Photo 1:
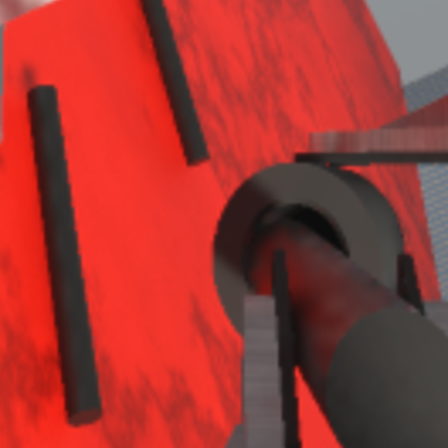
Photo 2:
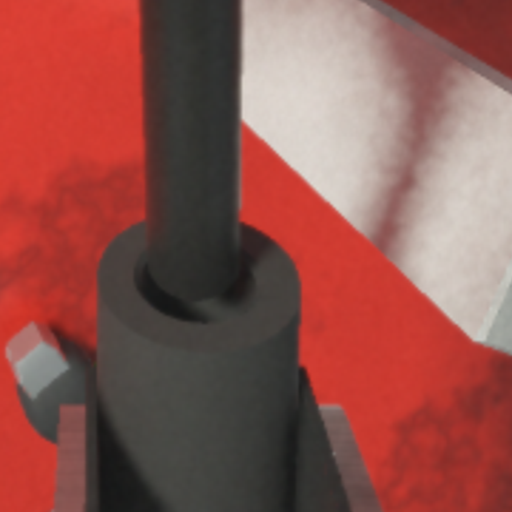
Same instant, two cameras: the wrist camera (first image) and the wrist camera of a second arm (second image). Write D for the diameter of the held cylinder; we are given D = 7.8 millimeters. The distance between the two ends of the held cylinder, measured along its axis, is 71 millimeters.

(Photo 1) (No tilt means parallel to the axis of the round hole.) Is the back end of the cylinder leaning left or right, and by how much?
Right, 14°
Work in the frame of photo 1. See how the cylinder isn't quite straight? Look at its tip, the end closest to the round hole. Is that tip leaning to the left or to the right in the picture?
Left
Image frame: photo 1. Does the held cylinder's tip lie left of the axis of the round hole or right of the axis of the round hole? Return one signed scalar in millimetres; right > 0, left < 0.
-0.7
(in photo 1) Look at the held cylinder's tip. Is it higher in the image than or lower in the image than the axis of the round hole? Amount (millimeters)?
0.4 mm lower
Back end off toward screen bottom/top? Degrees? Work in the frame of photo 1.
Toward screen bottom, 2°
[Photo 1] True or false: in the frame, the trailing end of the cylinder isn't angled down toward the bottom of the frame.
False
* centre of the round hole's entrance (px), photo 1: (295, 260)
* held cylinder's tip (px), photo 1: (286, 265)
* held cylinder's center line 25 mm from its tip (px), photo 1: (312, 295)
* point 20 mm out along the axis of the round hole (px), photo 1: (259, 270)
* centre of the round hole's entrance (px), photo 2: (198, 276)
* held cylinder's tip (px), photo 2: (193, 259)
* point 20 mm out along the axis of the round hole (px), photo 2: (202, 52)
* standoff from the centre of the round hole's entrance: 1.1 mm
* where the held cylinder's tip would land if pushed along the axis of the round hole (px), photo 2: (193, 270)
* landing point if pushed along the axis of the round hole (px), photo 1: (288, 264)
